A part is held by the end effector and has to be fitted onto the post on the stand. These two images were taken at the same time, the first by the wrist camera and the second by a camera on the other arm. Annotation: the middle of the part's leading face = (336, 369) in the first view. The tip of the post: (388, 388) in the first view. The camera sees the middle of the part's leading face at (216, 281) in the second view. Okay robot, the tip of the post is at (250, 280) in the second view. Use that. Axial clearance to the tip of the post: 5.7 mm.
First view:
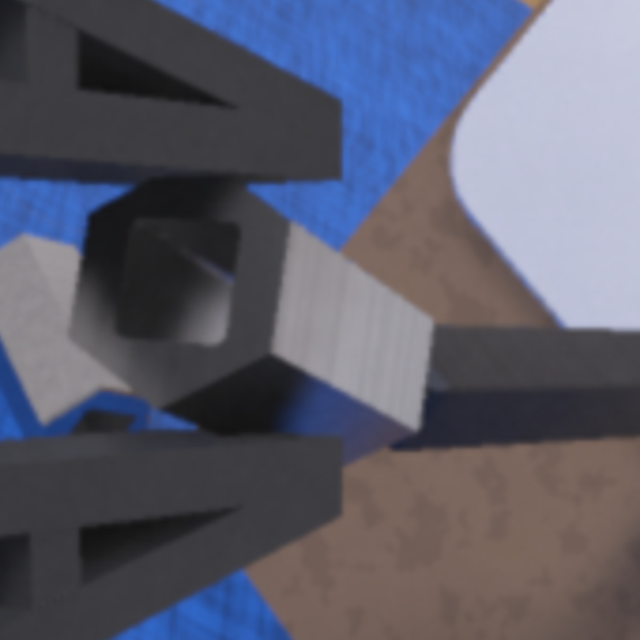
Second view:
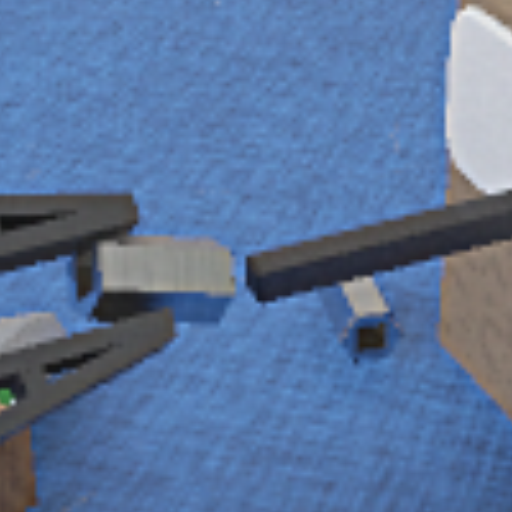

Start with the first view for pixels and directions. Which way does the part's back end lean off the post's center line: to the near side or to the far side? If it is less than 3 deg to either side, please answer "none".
near side
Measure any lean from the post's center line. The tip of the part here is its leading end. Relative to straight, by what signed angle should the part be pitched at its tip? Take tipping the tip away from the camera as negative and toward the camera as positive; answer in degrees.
+14°
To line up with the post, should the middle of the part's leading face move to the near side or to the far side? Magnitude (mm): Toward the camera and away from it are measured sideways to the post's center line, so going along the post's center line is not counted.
0.0 mm
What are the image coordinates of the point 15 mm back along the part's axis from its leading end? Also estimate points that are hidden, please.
(240, 315)
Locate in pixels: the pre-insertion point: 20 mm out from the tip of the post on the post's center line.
(192, 391)
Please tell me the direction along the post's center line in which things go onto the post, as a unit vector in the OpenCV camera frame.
[0.61, -0.02, 0.79]
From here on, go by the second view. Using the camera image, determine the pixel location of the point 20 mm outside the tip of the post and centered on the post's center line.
(135, 309)
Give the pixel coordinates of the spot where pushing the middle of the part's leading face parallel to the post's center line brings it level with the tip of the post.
(248, 273)
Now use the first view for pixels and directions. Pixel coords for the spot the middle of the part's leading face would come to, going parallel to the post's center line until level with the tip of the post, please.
(388, 369)
